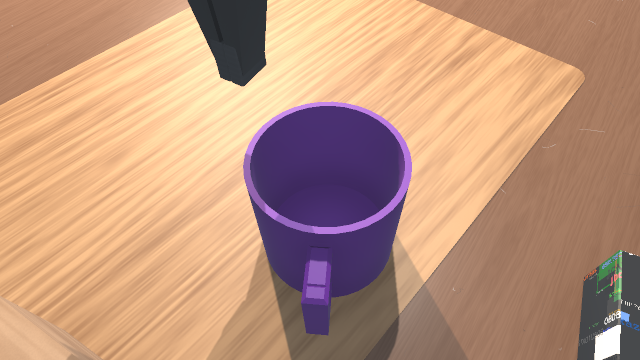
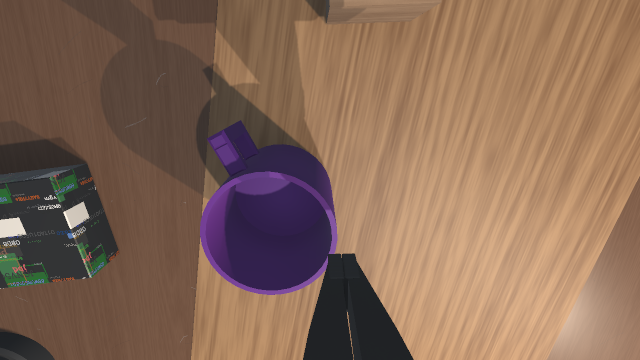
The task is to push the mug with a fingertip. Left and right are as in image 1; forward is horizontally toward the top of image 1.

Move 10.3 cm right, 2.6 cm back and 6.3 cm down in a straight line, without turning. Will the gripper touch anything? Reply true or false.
true
